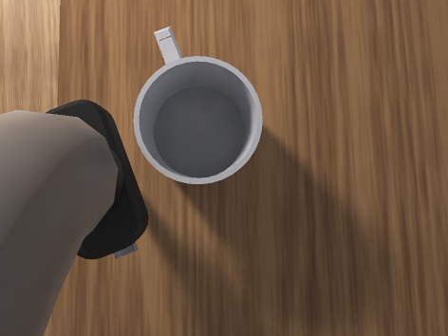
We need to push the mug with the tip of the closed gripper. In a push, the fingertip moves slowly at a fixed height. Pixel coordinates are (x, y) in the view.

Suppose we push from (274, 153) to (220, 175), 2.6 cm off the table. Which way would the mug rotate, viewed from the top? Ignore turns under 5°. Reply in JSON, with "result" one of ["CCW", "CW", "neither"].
{"result": "CW"}
